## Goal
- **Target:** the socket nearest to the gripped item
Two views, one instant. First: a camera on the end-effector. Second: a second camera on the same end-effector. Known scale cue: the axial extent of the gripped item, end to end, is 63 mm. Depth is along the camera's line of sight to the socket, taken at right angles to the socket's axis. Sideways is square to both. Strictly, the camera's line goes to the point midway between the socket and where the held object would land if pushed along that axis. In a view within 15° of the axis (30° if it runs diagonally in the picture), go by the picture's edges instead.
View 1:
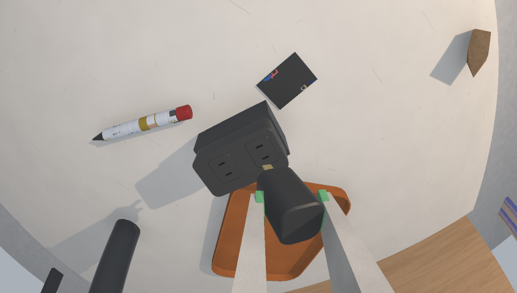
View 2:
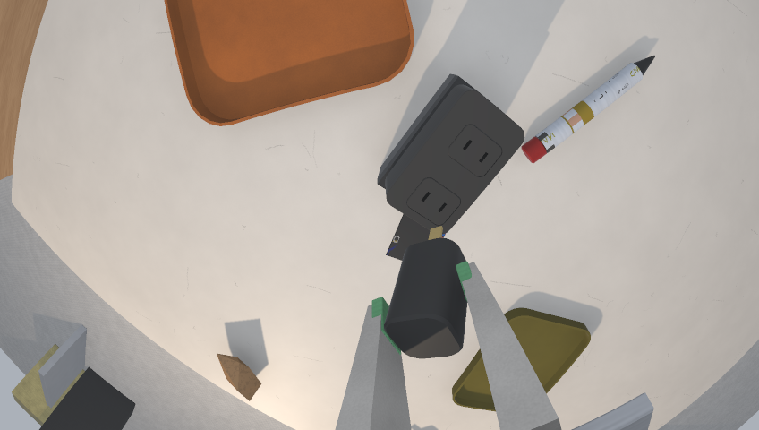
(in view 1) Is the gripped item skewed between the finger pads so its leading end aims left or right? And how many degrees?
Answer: Left, 17°
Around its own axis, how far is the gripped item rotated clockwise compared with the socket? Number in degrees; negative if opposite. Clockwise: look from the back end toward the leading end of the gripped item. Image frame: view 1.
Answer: 27
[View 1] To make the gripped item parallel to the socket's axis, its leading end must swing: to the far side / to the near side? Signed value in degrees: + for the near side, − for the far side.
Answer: 2
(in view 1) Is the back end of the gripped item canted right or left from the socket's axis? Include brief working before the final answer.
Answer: Leading end at [266, 172]
50 mm back along its center line: [293, 212]
If it were straight, that would be at [268, 218]
The difference has a component of 25.1 px right
At about 1.67 px/mm, that's 25.1 / 1.67 = 15.0 mm
Its back end leans asin(15.0 / 50) = 17° that way, so its leading end points left
Final answer: Right
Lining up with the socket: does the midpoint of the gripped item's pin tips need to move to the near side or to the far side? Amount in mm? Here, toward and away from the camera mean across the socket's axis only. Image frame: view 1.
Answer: Far side, 1.7 mm
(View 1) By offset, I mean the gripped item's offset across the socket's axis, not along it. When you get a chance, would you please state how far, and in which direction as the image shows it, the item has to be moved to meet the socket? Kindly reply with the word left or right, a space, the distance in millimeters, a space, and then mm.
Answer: left 2.3 mm
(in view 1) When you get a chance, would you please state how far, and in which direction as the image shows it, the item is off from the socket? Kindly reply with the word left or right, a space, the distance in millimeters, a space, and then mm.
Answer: right 2.3 mm
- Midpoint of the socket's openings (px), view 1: [262, 152]
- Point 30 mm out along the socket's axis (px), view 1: [263, 170]
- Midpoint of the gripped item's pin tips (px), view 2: [441, 237]
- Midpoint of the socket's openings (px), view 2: [434, 202]
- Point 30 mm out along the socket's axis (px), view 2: [442, 226]
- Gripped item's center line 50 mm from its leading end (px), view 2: [428, 314]
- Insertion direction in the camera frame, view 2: [0.00, -0.44, 0.90]
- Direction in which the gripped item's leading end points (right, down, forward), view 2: [0.24, -0.58, 0.78]
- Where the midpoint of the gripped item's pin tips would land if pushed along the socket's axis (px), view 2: [432, 206]
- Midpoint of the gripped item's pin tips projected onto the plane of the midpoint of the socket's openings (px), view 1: [264, 150]
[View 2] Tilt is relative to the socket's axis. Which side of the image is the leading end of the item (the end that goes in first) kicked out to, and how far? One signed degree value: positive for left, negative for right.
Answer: -17°
